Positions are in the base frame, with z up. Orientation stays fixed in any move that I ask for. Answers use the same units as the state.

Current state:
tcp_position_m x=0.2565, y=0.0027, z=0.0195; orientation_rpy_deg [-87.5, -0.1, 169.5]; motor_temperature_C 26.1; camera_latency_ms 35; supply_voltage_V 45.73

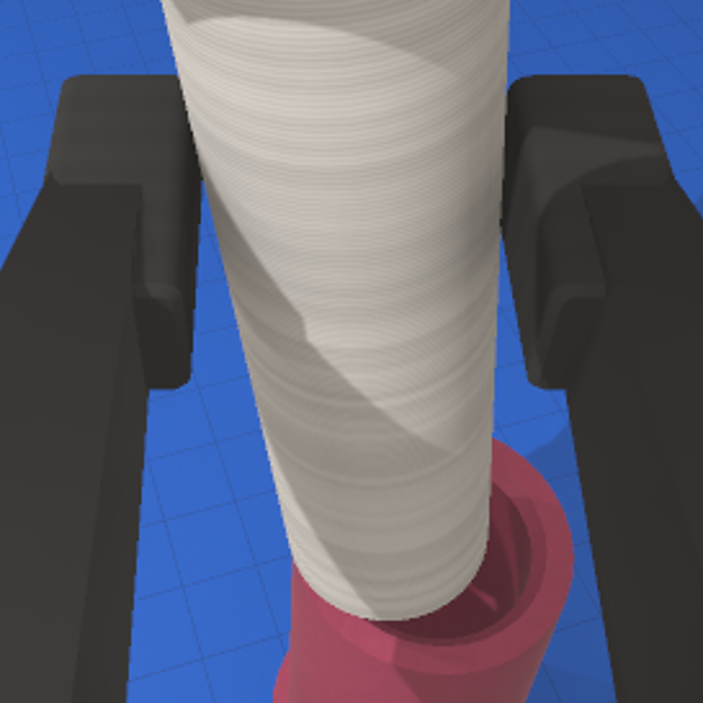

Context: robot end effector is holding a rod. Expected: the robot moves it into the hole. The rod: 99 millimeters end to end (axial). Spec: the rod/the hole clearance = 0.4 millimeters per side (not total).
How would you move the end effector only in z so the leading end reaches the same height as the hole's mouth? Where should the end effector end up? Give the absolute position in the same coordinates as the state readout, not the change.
x=0.2565, y=0.0027, z=0.0159
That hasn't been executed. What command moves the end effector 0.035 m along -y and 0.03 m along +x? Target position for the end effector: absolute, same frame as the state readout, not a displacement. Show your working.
Now at x=0.2565, y=0.0027, z=0.0195
Move by x=0.0300, y=-0.0350, z=0.0000
x: 0.2565 + 0.0300 = 0.2865
y: 0.0027 - 0.0350 = -0.0323
z: 0.0195 + 0.0000 = 0.0195
Answer: x=0.2865, y=-0.0323, z=0.0195
